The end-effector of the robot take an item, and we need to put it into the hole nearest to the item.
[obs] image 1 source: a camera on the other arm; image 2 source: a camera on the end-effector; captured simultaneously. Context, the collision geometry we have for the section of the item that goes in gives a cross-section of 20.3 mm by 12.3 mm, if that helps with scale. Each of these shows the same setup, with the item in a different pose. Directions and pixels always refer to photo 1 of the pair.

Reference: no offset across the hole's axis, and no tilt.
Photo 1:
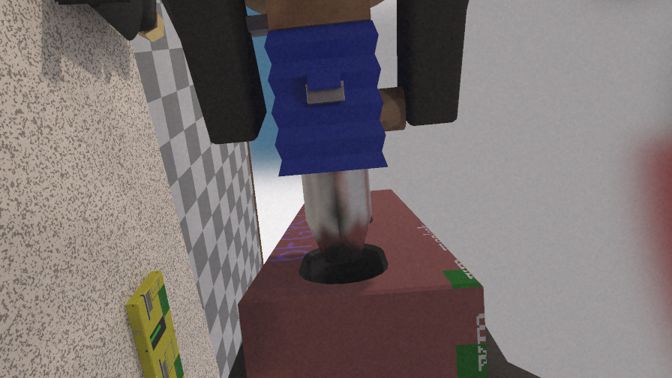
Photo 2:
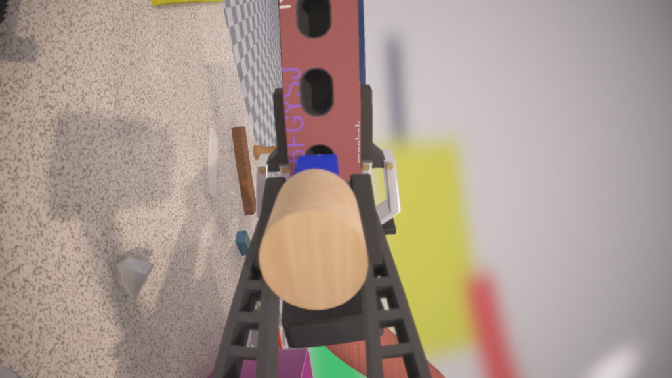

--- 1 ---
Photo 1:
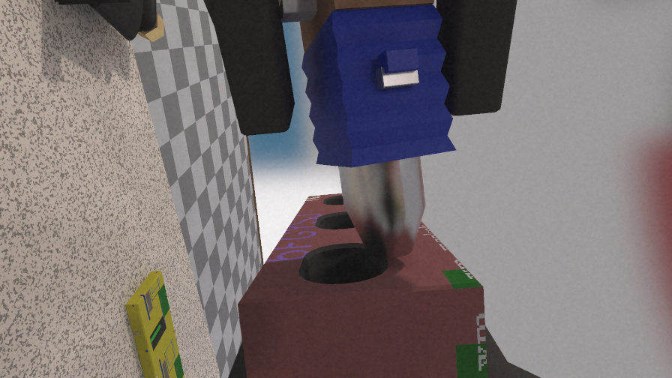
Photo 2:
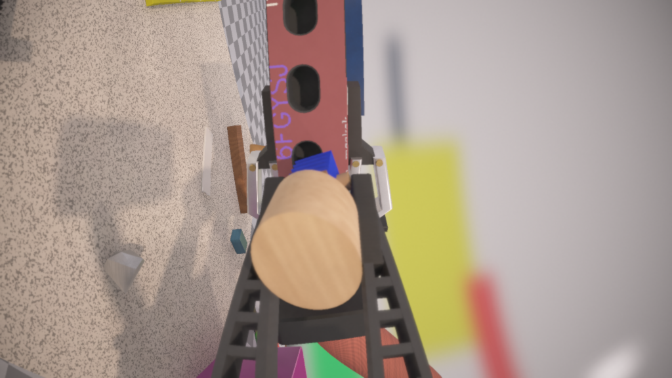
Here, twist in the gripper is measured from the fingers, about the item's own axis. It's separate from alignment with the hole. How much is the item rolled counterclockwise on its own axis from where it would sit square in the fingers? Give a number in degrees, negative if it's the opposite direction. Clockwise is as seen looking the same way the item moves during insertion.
16.6
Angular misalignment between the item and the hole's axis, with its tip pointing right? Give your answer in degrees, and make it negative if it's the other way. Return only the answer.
3.1
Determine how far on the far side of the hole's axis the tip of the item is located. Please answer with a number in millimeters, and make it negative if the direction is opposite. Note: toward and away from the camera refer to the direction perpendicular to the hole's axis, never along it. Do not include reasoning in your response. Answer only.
-1.7
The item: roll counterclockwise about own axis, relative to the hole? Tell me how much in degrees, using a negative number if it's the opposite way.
16.6
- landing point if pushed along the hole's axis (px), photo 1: (388, 260)

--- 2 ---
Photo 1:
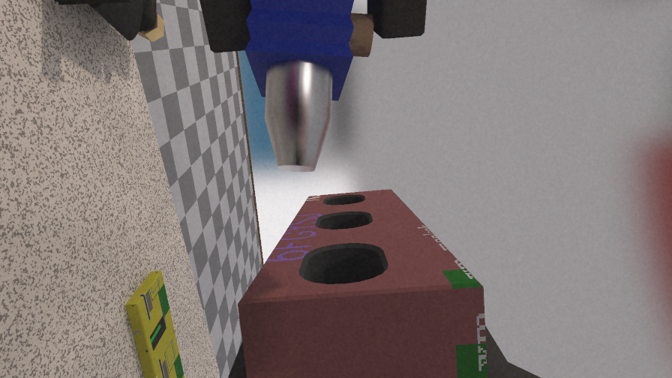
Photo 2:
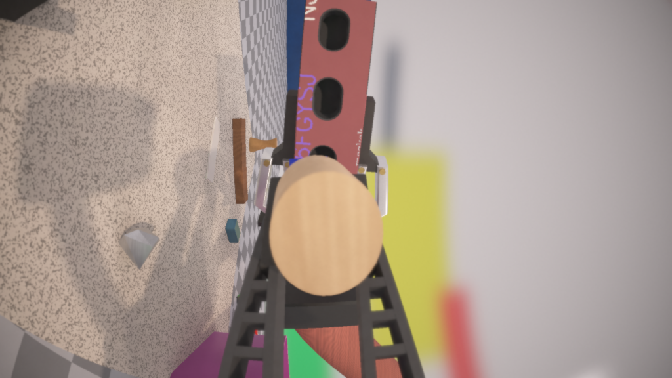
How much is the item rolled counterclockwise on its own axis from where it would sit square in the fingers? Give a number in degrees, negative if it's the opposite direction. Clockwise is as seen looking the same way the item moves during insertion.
0.7
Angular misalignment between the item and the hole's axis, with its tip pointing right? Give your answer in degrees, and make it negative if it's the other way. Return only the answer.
-7.3
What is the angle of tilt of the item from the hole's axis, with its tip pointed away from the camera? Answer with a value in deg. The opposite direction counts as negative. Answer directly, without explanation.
-10.1
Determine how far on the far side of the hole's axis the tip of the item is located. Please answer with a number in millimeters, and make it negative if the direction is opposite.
0.6
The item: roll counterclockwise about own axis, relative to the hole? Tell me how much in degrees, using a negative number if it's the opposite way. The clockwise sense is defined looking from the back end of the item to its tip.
6.9
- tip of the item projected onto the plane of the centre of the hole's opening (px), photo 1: (306, 263)

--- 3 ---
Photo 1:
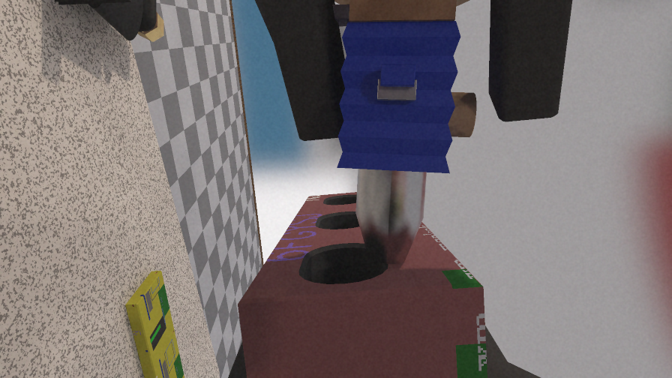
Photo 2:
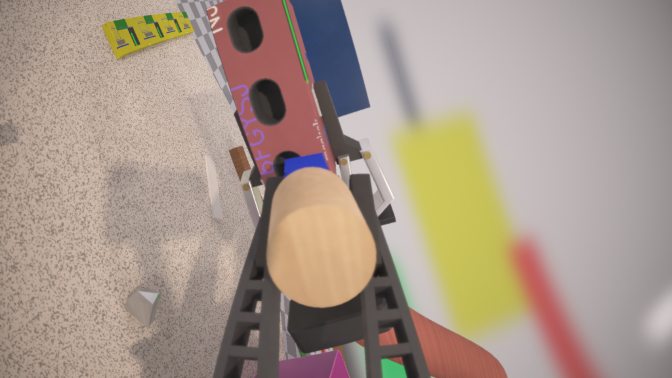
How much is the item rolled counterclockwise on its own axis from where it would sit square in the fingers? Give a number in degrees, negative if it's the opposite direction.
6.3
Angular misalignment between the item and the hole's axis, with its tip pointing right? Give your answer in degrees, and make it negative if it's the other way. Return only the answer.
-7.4
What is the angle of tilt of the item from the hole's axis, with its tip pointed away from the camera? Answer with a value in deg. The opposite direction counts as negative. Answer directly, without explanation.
0.2
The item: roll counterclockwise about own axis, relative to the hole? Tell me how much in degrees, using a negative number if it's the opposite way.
-7.1
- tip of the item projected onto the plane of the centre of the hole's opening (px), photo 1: (387, 257)

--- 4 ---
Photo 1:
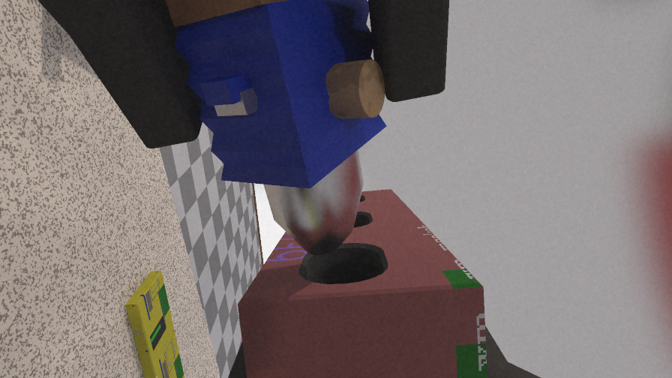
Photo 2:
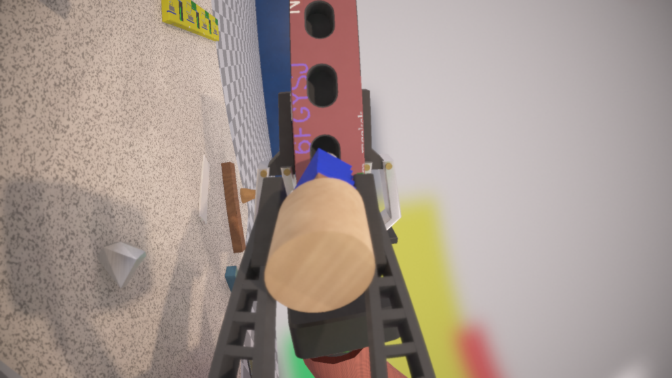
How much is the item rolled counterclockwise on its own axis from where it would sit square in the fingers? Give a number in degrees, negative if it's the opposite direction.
-32.2
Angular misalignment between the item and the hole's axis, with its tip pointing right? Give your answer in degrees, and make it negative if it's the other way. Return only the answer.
6.2
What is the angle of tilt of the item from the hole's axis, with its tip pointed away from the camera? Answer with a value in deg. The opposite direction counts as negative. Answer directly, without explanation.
17.7
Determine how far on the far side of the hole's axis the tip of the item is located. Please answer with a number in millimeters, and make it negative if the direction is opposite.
-2.5
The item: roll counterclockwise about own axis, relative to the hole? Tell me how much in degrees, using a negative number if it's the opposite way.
-32.0
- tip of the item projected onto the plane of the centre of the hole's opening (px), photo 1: (332, 265)
